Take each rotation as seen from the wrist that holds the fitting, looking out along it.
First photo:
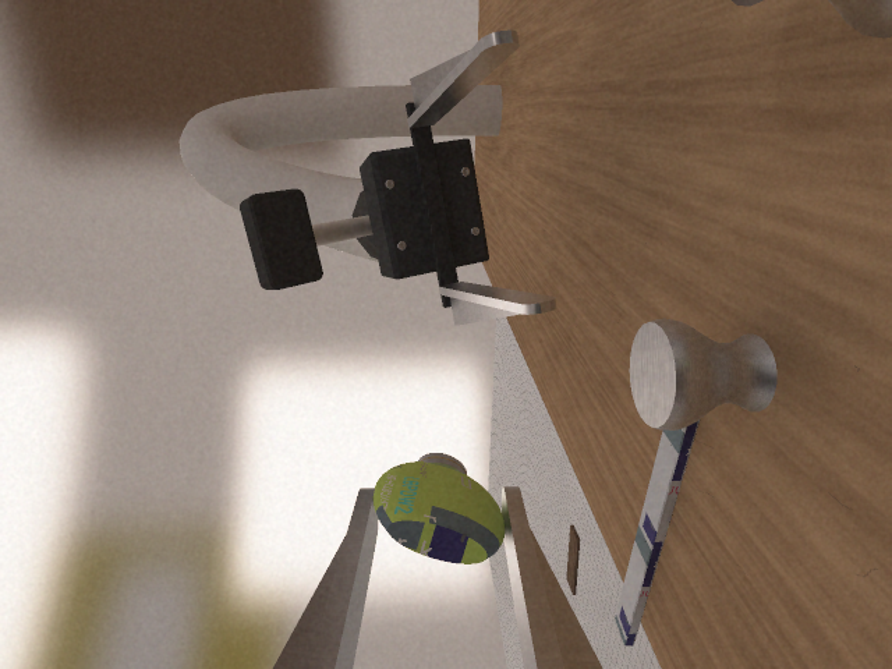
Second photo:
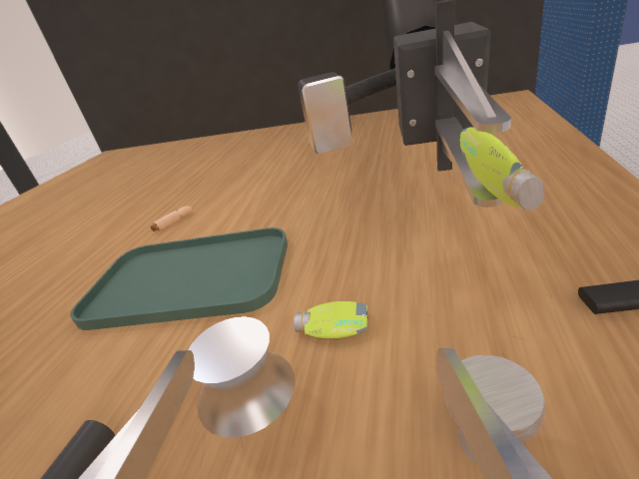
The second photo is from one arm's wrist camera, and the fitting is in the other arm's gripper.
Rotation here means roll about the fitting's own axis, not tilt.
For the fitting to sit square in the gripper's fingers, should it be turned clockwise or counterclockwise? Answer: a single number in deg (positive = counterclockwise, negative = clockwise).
17.4

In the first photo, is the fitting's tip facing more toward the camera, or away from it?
away
